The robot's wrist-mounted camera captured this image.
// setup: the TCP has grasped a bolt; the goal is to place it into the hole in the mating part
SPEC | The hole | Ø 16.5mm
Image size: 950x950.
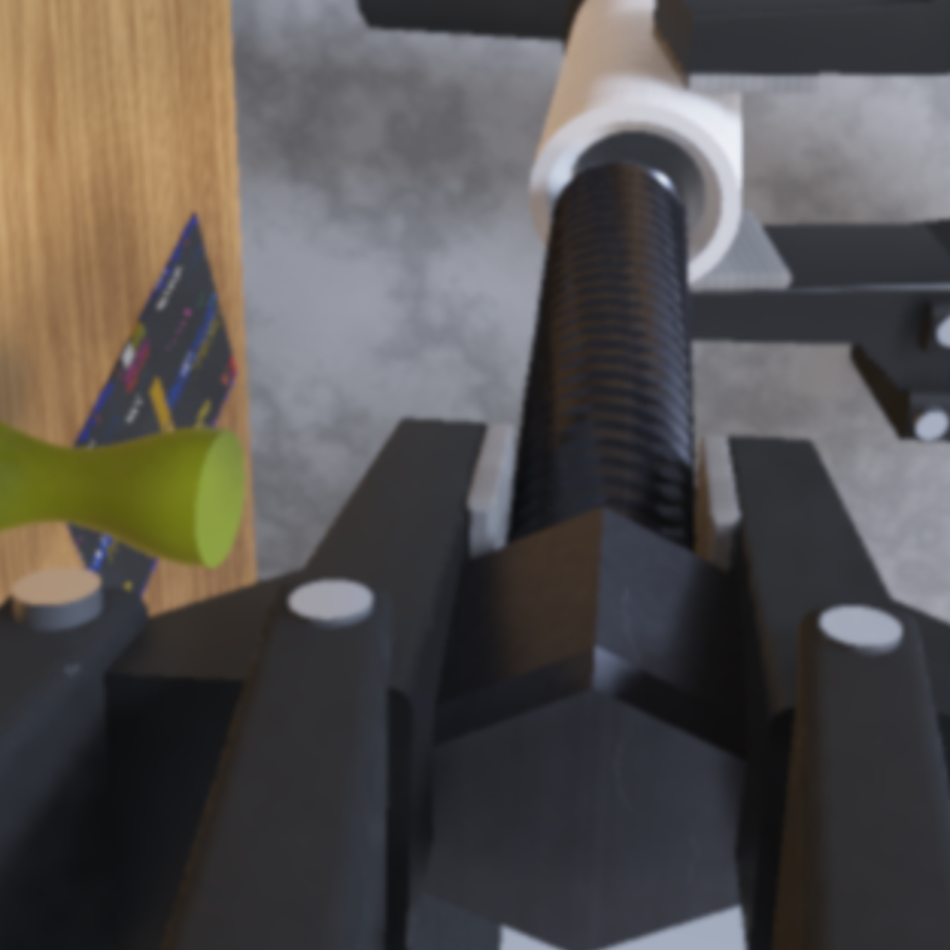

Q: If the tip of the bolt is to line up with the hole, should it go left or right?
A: right

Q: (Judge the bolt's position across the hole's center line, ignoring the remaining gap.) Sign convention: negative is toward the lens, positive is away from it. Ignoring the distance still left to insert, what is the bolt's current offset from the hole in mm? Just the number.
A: 1

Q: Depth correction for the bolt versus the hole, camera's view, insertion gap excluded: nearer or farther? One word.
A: nearer

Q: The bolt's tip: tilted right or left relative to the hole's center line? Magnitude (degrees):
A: left, 2 degrees

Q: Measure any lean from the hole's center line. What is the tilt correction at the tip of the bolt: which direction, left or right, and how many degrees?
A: Right, 2°
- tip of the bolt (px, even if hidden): [619, 219]
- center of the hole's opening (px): [634, 202]
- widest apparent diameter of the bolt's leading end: 126 px
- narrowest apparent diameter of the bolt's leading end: 112 px
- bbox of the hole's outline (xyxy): [564, 137, 705, 265]
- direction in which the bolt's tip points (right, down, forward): [0.01, -0.51, 0.86]
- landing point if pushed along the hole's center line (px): [620, 209]
